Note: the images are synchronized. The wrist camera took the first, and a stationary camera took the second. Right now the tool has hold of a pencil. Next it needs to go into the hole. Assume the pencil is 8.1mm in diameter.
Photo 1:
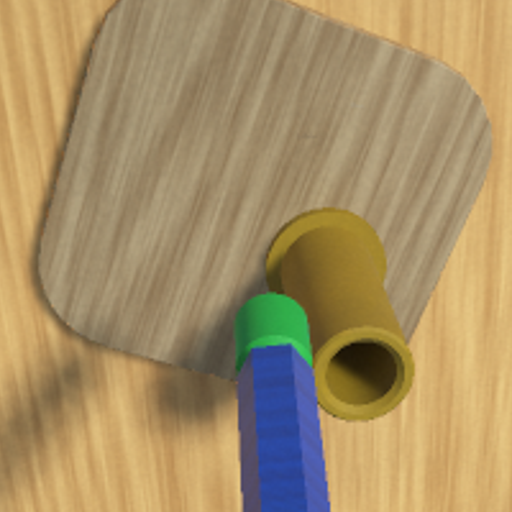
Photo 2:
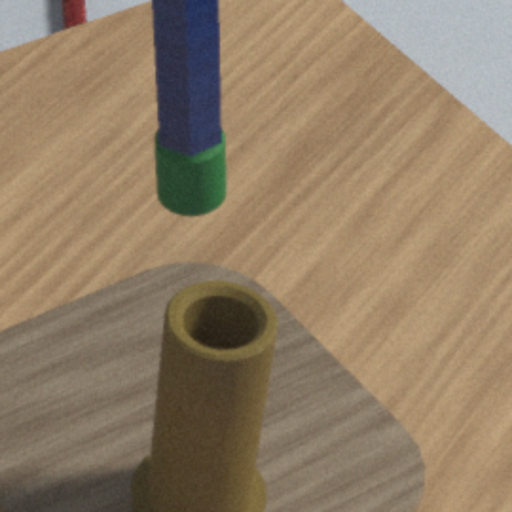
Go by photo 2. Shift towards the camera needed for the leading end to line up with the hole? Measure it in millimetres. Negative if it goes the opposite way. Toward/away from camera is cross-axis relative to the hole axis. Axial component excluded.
14.5
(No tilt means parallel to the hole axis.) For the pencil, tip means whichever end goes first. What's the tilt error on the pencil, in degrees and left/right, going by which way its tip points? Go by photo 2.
6° right
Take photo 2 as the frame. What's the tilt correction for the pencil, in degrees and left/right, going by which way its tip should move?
6° left
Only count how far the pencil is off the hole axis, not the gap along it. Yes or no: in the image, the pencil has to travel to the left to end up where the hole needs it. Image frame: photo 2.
No
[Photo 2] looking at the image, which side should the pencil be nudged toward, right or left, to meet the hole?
right
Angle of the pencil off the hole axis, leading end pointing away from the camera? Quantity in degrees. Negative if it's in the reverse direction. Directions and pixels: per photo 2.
3
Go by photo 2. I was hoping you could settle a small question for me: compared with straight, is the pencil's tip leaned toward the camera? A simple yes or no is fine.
No
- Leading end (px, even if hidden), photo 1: [270, 320]
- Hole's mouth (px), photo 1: [362, 377]
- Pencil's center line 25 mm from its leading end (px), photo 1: [282, 462]
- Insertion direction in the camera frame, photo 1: [-0.15, -0.60, 0.79]
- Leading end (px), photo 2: [191, 198]
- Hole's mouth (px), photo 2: [221, 317]
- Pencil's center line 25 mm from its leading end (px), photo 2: [186, 27]
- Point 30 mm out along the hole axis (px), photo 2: [248, 107]
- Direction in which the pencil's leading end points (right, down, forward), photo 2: [-0.01, 0.65, 0.76]
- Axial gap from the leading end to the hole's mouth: 4.4 mm
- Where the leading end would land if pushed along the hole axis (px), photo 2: [188, 227]
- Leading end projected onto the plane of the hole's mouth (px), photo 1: [266, 302]
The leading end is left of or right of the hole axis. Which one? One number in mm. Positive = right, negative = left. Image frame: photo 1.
-8.3
